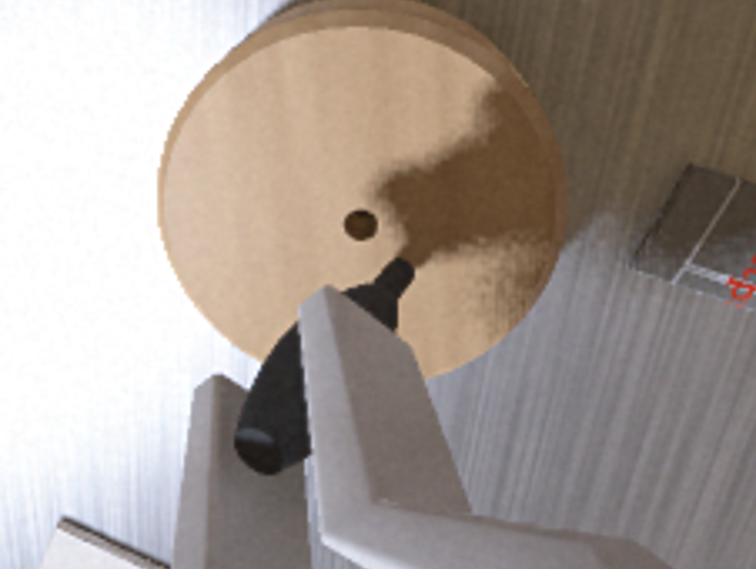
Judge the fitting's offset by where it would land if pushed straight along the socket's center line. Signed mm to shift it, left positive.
5.7 mm
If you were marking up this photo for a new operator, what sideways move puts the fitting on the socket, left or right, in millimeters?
Left, 5.7 mm
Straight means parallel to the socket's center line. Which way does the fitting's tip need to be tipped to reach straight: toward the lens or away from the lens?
Away from the lens, by 3°.
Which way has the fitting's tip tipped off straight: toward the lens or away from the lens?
Toward the lens, by 3°.
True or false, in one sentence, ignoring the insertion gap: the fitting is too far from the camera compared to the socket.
True, it is too far from the camera.
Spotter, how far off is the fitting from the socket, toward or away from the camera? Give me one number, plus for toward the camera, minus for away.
-5.3 mm
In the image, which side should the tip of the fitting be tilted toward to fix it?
Left
